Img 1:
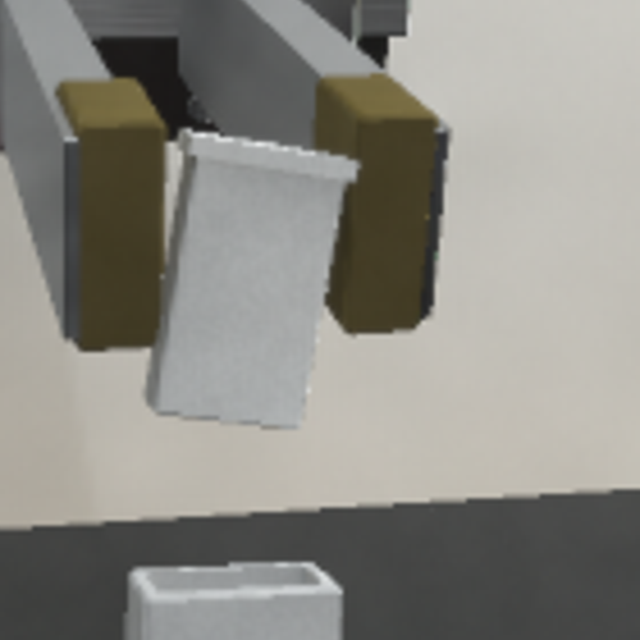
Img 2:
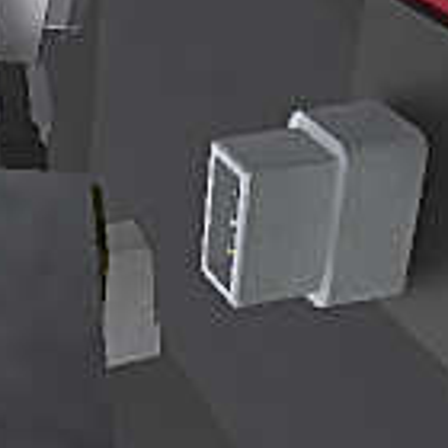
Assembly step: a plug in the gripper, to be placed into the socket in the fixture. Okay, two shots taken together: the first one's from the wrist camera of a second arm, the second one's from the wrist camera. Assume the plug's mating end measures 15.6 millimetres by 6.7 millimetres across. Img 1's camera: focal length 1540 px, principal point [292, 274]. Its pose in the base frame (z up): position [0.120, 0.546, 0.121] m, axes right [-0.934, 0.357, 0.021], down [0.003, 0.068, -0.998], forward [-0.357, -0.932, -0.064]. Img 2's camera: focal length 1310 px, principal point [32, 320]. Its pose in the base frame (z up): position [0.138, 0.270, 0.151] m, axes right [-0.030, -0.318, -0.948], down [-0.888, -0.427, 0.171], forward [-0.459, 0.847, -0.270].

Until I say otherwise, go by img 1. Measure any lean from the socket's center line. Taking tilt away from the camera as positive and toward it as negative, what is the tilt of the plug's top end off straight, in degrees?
-4°
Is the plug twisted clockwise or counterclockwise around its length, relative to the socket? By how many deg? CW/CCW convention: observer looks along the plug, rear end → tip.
0 degrees
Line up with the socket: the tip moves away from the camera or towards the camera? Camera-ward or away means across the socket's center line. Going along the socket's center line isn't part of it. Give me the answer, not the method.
towards
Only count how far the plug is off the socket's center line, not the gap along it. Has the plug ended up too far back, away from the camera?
Yes
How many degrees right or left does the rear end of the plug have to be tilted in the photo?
9° left.
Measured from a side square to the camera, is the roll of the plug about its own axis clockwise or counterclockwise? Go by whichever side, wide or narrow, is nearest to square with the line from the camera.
counterclockwise
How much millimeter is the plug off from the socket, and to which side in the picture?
2 mm to the left
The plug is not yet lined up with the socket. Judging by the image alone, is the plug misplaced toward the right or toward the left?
Toward the left
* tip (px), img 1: [221, 414]
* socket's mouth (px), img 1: [233, 578]
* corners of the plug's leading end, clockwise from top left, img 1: [141, 398], [285, 415], [302, 431], [152, 414]
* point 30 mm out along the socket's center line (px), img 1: [239, 269]
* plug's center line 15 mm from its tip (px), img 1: [246, 271]
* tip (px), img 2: [147, 287]
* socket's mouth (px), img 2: [222, 224]
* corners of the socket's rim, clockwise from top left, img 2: [214, 153], [241, 178], [230, 294], [205, 266]
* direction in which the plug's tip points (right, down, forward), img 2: [0.97, -0.23, 0.12]
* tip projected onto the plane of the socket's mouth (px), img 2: [258, 267]
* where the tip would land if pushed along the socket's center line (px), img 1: [218, 553]
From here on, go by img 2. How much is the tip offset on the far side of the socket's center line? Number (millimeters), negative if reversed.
-8
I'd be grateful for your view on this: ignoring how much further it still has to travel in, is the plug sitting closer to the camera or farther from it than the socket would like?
closer
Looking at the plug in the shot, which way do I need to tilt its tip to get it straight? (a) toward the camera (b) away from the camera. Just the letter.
b
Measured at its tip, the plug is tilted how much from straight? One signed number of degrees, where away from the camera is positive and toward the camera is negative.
-9°
